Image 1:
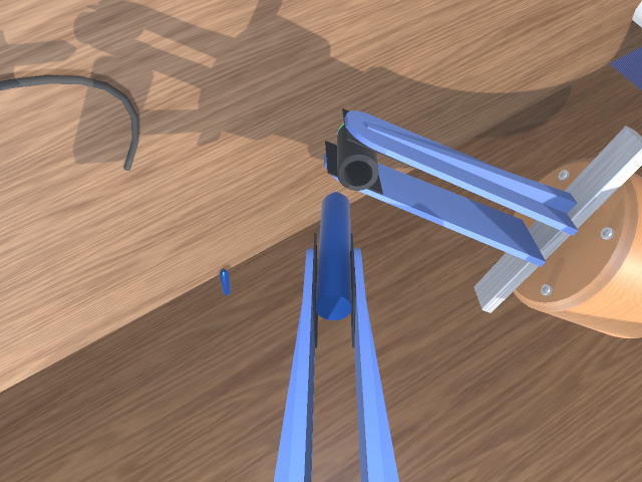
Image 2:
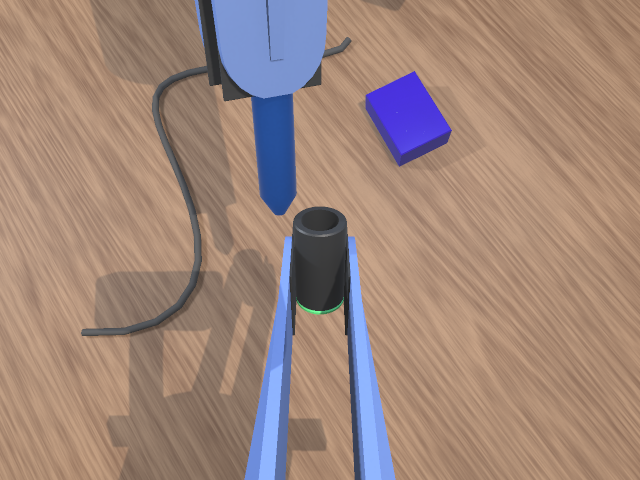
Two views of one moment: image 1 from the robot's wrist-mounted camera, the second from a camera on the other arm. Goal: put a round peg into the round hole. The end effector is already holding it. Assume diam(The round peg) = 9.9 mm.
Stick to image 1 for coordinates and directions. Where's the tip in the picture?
x=336, y=195
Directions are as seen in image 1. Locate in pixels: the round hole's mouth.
x=357, y=173
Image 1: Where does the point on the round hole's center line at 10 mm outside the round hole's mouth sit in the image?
x=359, y=189
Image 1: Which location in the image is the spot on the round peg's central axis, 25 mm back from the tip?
x=335, y=239
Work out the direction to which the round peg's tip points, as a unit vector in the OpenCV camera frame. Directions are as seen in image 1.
[0.04, -0.63, 0.78]
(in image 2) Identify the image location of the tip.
x=279, y=212
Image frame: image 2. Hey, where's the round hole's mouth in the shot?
x=320, y=220
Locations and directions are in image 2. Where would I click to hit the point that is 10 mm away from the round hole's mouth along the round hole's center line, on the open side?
x=320, y=187
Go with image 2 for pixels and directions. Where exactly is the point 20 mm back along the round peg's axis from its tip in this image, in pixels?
x=275, y=144
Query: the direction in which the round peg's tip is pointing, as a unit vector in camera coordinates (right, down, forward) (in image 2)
[0.01, 0.81, 0.58]
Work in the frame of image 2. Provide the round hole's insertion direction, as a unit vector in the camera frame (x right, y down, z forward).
[0.00, 0.81, 0.59]
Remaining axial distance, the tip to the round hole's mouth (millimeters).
0.6 mm
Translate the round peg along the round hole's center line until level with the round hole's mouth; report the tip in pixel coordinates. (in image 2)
x=279, y=214
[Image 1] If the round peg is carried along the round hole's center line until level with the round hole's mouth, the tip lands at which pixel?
x=336, y=194
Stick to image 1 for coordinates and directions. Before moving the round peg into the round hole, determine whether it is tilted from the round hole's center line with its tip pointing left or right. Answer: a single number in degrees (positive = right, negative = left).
1
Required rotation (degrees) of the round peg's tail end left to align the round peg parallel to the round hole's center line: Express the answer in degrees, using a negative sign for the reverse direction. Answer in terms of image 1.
-1
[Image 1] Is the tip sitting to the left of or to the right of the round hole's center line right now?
left
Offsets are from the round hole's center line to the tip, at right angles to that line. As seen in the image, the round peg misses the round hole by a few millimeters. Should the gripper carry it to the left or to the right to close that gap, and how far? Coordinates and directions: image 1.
To the right, 7.9 mm
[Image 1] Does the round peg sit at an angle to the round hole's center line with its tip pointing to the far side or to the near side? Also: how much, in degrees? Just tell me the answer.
0 degrees
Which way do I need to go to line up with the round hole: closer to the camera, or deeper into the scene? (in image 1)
Closer to the camera.
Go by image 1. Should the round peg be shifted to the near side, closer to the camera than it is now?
Yes
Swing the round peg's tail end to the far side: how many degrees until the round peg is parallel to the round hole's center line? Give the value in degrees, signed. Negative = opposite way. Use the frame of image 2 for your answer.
-1
